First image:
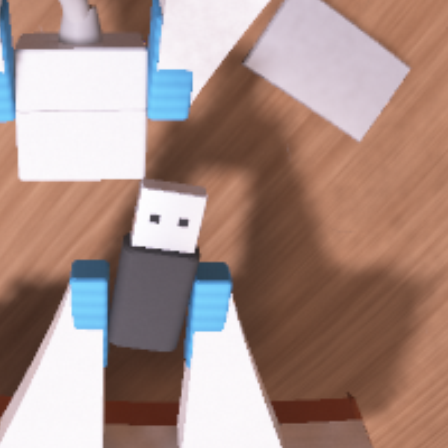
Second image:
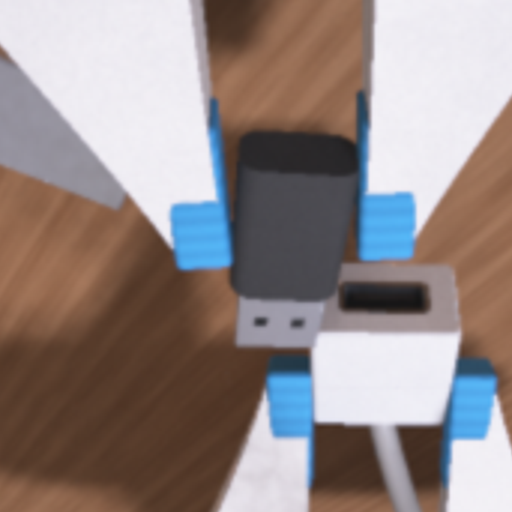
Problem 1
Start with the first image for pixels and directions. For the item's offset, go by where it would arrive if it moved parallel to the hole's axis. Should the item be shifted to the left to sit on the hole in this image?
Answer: Yes
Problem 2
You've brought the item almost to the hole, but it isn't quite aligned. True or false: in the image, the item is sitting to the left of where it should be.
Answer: False
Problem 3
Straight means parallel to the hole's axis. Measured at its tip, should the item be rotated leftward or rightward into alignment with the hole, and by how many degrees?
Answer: Leftward, 8°
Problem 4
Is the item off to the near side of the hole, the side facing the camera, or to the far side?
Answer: near
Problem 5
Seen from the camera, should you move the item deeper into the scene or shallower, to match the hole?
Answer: Deeper
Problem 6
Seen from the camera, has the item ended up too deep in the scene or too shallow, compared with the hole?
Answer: Too shallow
